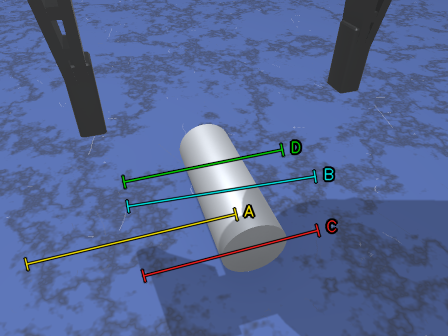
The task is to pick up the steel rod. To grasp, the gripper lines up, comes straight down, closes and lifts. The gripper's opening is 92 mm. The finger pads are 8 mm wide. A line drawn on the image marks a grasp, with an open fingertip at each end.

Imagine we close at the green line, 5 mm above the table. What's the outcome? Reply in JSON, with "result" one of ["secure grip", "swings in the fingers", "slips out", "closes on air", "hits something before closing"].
{"result": "secure grip"}
